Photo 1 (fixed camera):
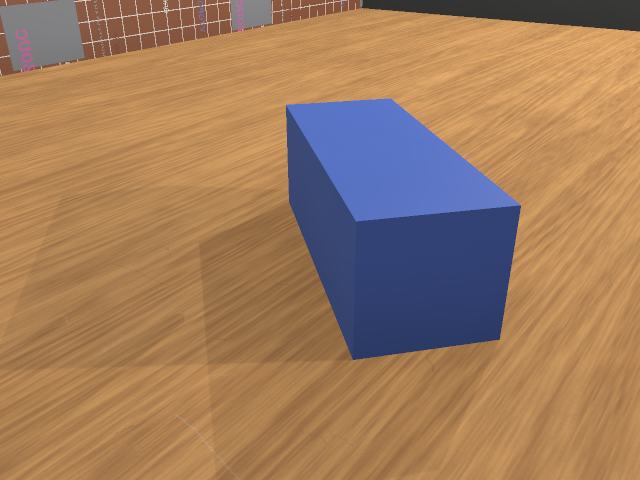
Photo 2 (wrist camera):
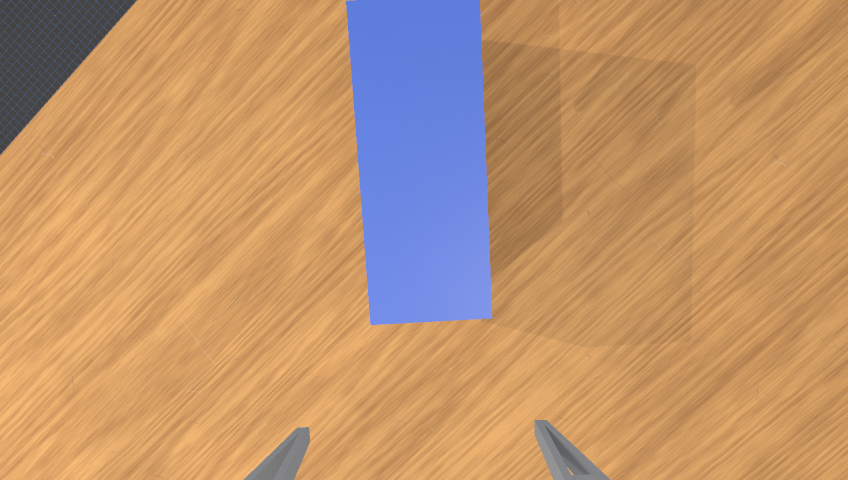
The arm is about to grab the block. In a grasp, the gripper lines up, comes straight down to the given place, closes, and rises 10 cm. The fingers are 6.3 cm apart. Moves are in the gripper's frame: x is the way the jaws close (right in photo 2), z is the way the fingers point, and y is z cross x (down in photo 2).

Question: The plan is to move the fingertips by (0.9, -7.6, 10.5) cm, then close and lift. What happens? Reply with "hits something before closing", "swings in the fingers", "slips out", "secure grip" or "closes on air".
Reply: hits something before closing

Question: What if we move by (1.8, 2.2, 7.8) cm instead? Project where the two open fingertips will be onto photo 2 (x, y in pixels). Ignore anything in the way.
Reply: (395, 382) and (530, 377)

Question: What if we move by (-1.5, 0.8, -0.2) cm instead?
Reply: (256, 468) and (482, 461)

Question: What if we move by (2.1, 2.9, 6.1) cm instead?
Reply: (401, 412) and (547, 408)
